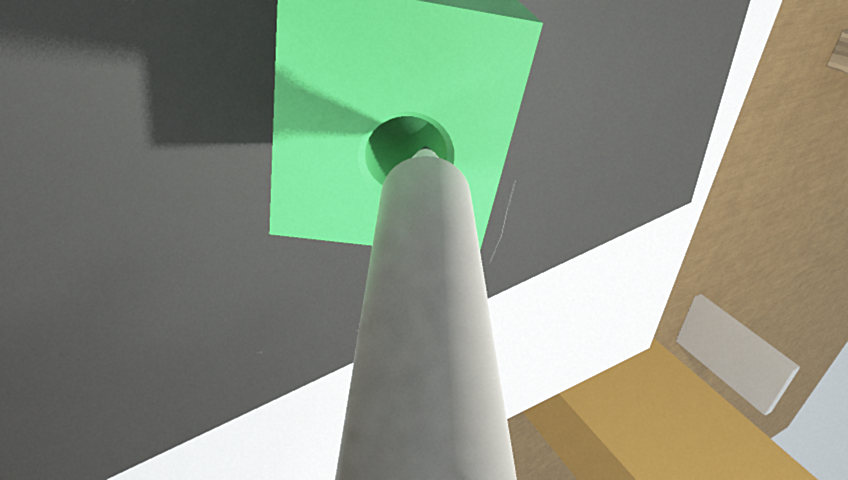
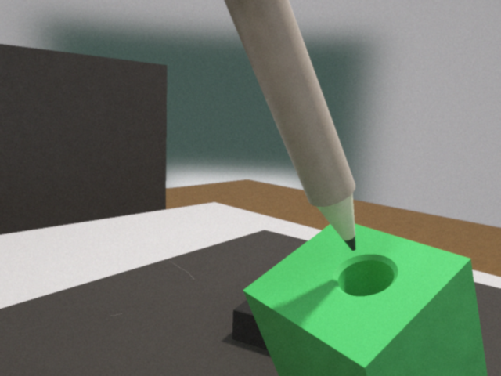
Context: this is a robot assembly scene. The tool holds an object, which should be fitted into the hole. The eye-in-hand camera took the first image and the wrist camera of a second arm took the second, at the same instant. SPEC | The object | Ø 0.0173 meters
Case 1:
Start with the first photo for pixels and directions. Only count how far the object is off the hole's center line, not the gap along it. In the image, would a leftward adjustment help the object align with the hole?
Yes
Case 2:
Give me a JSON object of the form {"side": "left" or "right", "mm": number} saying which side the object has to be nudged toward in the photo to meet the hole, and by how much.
{"side": "left", "mm": 4.8}
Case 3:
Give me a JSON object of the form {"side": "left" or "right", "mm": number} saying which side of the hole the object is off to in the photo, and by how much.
{"side": "right", "mm": 4.8}
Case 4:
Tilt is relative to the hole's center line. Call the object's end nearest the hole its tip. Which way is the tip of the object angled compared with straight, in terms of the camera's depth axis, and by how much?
Away from the camera, 4°
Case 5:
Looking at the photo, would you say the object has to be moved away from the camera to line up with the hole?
Yes
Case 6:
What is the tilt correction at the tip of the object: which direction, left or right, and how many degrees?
Left, 4°
